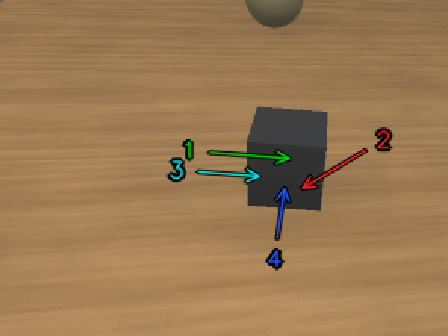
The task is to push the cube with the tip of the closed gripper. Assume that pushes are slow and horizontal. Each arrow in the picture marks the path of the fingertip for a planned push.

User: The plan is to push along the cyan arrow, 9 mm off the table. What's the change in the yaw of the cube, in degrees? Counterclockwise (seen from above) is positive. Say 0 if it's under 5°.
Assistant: 16
